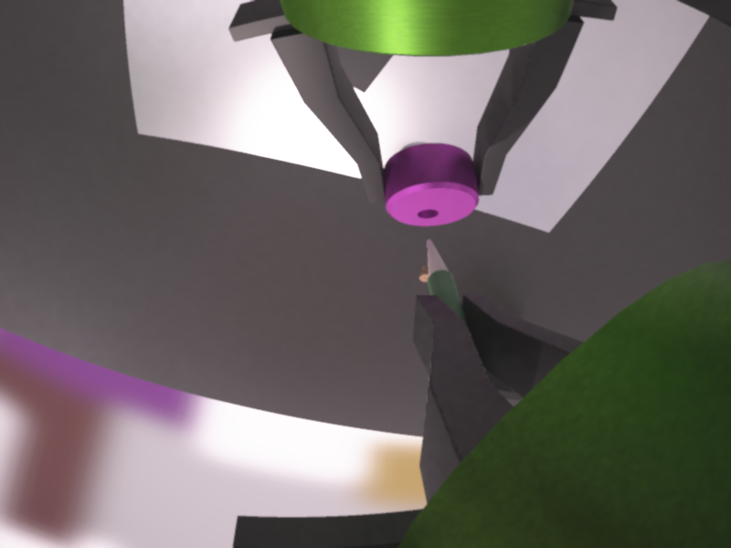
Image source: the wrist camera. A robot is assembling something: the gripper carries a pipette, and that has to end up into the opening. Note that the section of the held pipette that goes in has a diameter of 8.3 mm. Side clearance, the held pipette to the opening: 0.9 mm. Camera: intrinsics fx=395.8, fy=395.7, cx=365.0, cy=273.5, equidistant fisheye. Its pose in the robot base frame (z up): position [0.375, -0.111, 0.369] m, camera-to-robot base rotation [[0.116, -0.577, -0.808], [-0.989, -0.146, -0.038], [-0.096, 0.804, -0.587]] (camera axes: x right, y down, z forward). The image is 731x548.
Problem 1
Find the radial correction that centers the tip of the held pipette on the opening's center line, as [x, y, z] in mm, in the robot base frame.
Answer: [-13.8, -4.7, -5.5]
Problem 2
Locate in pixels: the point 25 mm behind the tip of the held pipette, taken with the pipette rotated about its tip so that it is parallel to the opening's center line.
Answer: (434, 299)
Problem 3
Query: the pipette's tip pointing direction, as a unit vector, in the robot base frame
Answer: [-0.09, 0.19, -0.98]
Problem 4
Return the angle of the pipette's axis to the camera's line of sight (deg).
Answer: 47°
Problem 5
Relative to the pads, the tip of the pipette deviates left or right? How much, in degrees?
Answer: Left, 1°
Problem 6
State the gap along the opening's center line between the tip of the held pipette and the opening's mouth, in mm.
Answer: 19.2 mm
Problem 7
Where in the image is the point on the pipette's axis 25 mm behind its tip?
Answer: (442, 287)
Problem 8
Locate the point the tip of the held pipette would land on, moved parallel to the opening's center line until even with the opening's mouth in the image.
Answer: (424, 199)
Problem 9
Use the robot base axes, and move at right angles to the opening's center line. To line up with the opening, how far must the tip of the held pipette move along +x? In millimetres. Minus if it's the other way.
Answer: -13.8
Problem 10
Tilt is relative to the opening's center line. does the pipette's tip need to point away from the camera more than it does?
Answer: no
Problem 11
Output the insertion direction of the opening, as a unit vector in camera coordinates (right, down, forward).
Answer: [-0.03, -0.96, 0.29]
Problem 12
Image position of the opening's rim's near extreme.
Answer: (427, 209)
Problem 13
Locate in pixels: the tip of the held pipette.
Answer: (429, 240)
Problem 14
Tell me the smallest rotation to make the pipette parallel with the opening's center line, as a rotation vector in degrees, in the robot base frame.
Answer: [-1, -23, -4]
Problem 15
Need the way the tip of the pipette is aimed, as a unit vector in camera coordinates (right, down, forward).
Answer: [-0.10, -0.76, 0.64]
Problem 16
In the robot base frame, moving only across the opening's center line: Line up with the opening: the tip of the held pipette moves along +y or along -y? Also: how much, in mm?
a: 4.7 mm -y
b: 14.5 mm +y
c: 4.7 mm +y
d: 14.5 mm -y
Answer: a
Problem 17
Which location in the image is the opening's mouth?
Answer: (428, 214)
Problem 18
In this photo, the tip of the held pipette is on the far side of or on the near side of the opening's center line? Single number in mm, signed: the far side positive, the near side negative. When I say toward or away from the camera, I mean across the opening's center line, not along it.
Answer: -15.5
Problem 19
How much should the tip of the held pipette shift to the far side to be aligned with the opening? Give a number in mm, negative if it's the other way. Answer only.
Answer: +15.5
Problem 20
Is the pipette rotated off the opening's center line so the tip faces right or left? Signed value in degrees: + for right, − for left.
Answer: -8
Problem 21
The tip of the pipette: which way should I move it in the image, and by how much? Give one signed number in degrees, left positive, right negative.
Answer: -8°
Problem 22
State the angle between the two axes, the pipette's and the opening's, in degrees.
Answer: 24°
